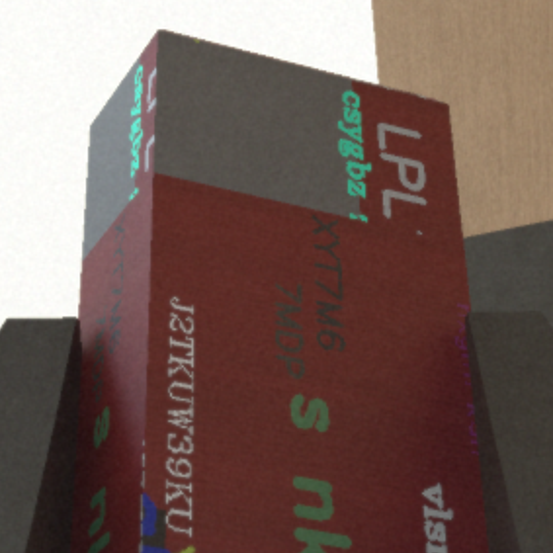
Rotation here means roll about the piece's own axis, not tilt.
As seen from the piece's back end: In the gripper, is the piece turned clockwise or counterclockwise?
Clockwise
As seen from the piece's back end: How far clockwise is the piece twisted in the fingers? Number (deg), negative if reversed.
27
